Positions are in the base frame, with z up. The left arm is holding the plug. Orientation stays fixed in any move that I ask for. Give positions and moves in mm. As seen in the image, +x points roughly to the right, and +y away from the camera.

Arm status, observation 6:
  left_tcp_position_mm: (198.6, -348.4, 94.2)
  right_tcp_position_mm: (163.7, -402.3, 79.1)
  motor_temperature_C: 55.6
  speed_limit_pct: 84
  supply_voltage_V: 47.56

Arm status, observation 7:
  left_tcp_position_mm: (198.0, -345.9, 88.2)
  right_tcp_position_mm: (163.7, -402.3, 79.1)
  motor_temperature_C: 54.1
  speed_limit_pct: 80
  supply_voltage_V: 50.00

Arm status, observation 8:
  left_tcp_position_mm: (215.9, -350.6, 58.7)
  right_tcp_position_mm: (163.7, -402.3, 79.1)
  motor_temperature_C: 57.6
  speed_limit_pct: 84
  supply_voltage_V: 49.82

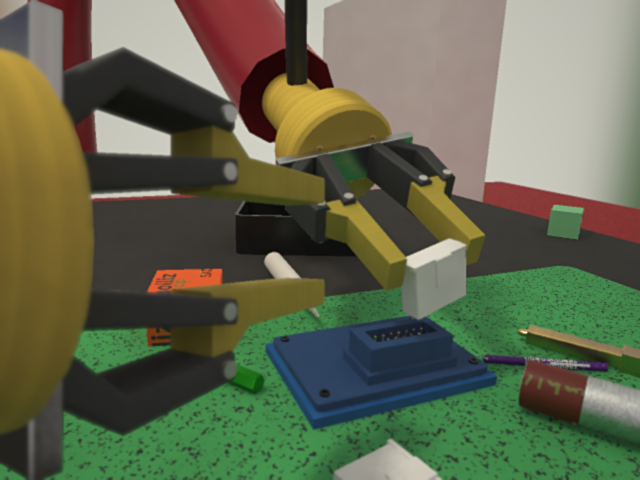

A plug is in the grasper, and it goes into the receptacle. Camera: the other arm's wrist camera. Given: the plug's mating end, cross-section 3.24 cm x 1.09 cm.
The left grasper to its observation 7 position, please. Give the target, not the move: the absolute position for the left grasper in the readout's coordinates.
(198.0, -345.9, 88.2)

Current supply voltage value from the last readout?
49.82 V

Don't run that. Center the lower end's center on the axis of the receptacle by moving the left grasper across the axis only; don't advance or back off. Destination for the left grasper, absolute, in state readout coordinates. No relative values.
(200.8, -360.7, 58.7)

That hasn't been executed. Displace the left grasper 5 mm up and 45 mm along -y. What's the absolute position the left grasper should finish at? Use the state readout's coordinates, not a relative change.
(215.9, -395.6, 63.7)
